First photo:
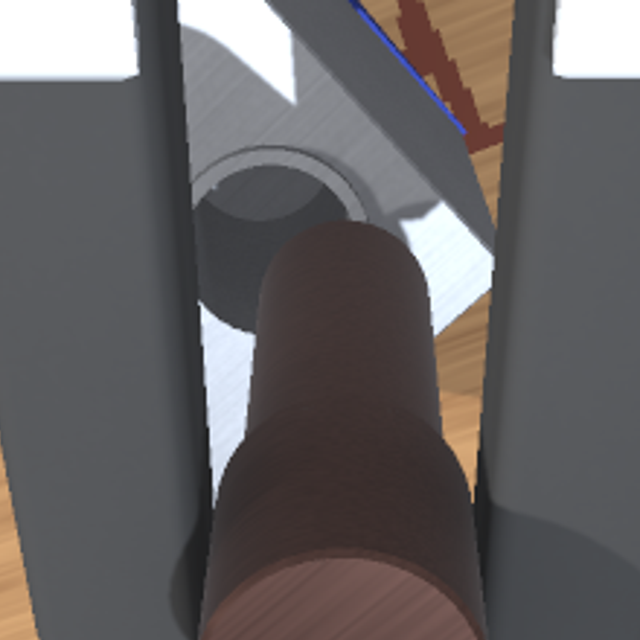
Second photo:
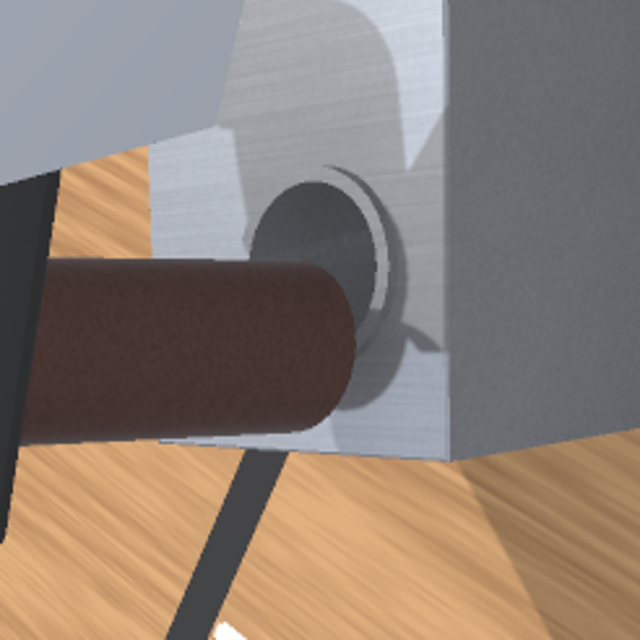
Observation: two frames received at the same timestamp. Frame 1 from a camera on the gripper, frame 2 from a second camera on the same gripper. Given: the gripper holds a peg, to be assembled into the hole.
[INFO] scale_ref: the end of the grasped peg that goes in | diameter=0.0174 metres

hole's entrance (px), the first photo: (270, 252)
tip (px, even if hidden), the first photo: (344, 299)
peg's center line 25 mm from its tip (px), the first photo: (344, 394)
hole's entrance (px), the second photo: (310, 269)
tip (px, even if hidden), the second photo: (306, 347)
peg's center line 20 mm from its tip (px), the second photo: (153, 350)
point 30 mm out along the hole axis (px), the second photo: (83, 292)
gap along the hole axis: 3.8 mm
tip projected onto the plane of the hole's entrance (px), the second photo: (333, 343)
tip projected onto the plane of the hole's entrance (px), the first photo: (342, 284)
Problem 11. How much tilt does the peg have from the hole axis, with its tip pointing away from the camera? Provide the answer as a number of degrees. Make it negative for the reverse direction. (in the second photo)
-1
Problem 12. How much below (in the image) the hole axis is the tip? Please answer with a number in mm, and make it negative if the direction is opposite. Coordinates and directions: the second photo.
7.8
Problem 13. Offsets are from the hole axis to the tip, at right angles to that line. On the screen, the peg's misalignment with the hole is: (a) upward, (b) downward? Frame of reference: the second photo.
(b) downward
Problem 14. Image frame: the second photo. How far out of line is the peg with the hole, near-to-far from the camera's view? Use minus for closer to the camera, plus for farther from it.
-2.6 mm
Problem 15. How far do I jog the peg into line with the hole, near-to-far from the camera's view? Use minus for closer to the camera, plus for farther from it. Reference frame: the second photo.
+2.6 mm
